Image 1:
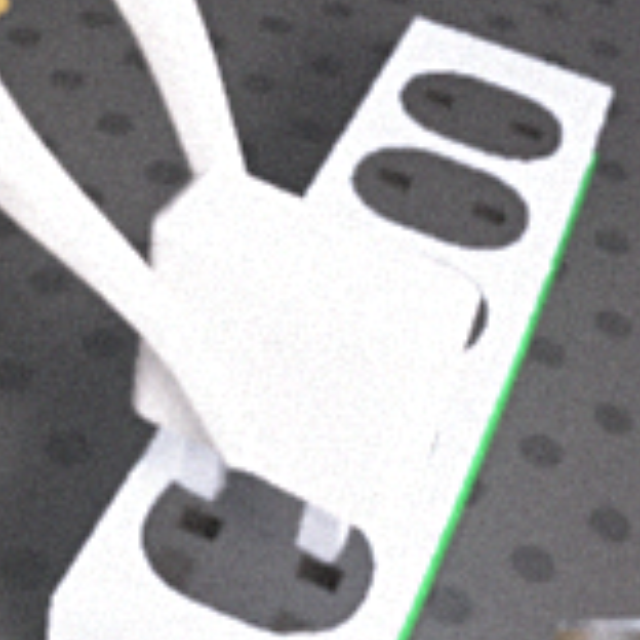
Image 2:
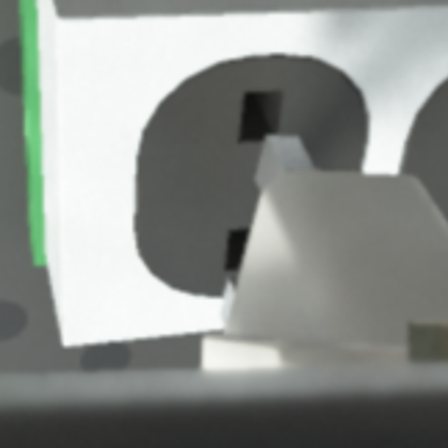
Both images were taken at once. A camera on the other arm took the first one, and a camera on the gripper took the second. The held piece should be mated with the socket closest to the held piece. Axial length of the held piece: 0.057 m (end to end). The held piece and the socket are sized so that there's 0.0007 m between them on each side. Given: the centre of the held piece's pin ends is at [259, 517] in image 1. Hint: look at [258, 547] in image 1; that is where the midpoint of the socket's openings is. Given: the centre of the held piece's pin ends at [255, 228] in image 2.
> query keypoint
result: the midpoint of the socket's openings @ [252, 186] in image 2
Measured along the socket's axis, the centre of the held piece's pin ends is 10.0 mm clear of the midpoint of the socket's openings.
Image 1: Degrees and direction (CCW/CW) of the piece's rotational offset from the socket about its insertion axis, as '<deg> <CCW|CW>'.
7 CW
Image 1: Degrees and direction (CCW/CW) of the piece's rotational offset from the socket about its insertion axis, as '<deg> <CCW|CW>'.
7 CW
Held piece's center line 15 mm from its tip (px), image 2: [288, 305]
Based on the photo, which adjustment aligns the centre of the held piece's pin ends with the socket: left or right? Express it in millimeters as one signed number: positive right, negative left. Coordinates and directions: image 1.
1.2
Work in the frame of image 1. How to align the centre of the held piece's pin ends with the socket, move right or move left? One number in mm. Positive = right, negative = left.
1.2
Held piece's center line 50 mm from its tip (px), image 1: [310, 283]
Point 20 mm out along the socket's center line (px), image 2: [294, 281]
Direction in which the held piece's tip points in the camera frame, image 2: [-0.26, -0.64, 0.72]
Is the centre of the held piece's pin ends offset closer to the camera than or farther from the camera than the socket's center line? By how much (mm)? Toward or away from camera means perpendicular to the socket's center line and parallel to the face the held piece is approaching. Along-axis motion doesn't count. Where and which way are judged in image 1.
Closer, 2.2 mm
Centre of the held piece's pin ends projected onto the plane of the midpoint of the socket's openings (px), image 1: [249, 555]
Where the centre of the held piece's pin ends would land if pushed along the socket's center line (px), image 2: [235, 183]
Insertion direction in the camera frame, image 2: [-0.26, -0.65, 0.71]
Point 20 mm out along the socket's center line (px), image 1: [279, 468]
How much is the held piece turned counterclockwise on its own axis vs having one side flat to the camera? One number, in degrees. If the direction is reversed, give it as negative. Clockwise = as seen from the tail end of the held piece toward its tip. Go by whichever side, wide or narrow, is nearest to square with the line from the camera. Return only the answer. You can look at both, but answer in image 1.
-19
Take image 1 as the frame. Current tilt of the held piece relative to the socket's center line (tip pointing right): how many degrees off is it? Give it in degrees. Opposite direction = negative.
1
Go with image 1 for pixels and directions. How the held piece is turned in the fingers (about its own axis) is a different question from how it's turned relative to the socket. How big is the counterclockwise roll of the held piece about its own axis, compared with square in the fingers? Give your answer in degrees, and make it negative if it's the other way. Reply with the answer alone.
0
